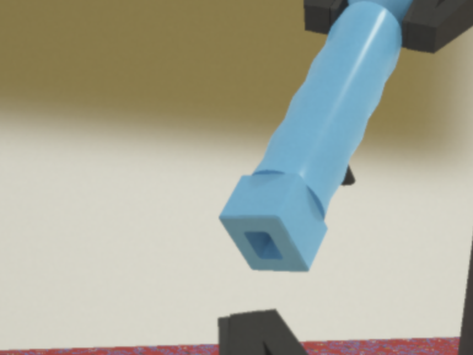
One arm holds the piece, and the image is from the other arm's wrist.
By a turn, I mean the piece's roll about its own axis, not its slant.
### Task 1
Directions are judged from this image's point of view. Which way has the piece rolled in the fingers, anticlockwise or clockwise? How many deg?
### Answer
anticlockwise, 19.6 deg
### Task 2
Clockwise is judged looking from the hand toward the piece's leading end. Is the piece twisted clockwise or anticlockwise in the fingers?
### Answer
clockwise
